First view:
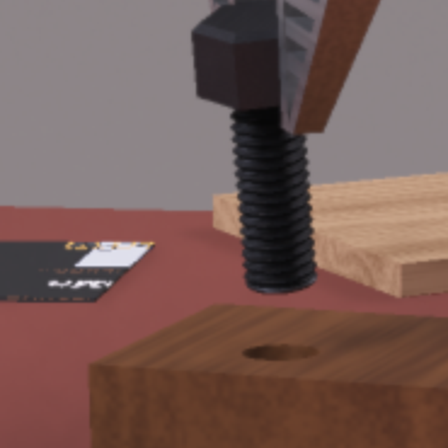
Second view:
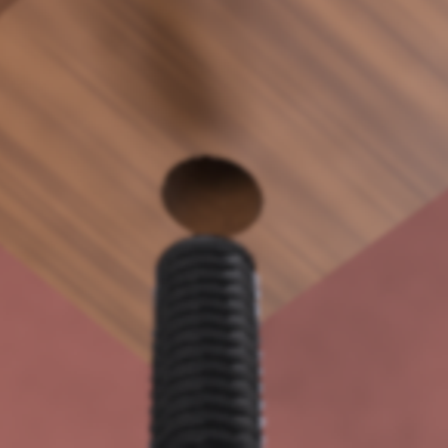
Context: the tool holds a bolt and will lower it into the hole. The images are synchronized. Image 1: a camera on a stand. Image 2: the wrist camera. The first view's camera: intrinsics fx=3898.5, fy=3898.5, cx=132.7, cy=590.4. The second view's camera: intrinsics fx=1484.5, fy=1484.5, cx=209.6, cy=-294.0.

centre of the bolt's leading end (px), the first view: (281, 282)
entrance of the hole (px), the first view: (280, 352)
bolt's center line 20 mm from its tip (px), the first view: (269, 139)
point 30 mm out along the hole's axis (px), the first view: (276, 130)
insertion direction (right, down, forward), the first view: [0.03, 0.96, 0.26]
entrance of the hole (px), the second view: (211, 197)
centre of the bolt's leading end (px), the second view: (206, 267)
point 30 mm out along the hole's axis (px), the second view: (164, 445)
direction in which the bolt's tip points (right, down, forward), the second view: [0.00, -0.49, 0.87]
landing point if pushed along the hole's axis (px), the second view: (218, 197)
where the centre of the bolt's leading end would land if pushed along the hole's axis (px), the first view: (282, 353)
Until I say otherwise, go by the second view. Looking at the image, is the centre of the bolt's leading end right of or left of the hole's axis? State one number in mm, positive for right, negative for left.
0.7
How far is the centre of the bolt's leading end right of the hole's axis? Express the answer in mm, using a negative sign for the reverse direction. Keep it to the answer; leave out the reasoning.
0.7
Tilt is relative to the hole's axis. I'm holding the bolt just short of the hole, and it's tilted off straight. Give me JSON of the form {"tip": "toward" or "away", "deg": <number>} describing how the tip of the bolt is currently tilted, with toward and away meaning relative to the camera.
{"tip": "toward", "deg": 6}
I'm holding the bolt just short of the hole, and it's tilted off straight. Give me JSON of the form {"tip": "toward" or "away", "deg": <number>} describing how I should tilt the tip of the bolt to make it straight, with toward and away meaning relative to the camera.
{"tip": "away", "deg": 6}
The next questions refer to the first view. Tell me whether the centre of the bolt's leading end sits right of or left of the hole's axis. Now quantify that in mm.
0.3 mm right
